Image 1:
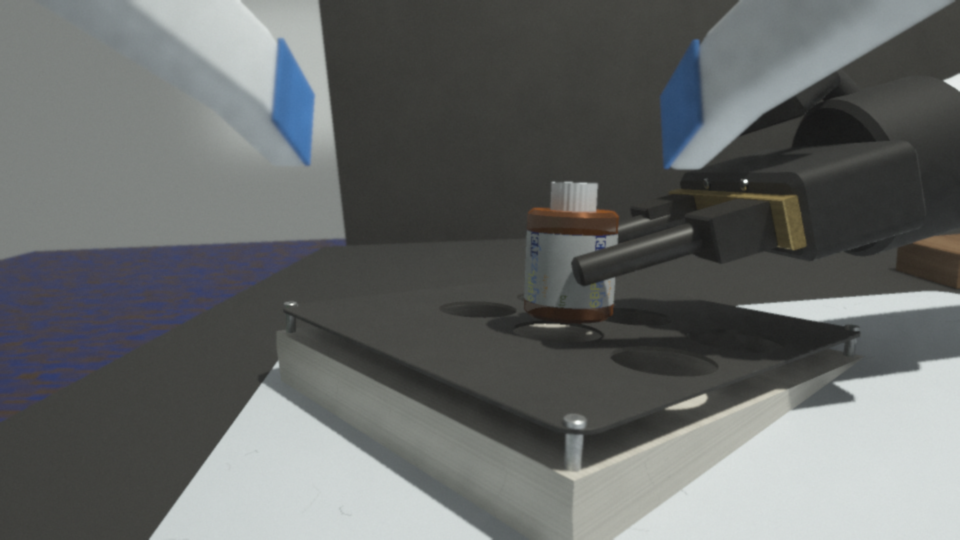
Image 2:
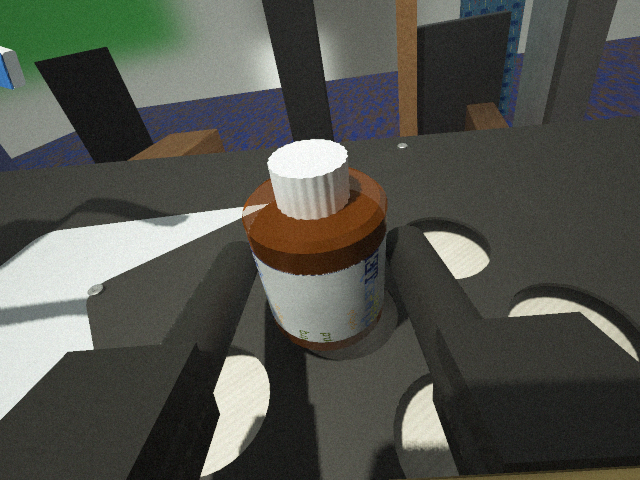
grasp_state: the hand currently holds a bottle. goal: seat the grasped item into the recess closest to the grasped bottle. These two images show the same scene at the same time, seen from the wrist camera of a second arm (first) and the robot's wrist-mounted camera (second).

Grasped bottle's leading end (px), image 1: [567, 314]
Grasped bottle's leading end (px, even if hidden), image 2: [327, 303]
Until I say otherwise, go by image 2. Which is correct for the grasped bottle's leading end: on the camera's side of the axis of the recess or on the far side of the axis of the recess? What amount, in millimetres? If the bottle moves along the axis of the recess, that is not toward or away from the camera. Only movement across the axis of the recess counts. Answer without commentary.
Camera's side, 3 mm
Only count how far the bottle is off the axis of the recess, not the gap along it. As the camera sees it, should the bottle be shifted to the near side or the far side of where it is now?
the far side
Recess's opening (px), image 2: [343, 310]
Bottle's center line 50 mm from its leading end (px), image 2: [311, 189]
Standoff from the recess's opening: 9 mm
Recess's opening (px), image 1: [557, 330]
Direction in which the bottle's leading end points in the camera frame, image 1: [-0.03, 0.99, 0.15]
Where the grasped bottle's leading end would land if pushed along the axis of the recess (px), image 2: [329, 318]
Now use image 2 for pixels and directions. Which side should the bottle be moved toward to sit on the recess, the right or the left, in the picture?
right
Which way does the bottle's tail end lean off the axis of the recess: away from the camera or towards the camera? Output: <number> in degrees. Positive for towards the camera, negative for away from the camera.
0
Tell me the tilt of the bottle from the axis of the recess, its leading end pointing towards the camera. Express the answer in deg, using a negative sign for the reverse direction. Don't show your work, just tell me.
0
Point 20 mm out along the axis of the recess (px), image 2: [340, 276]
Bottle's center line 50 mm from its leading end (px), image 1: [573, 204]
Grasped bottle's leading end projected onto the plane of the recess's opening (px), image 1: [566, 333]
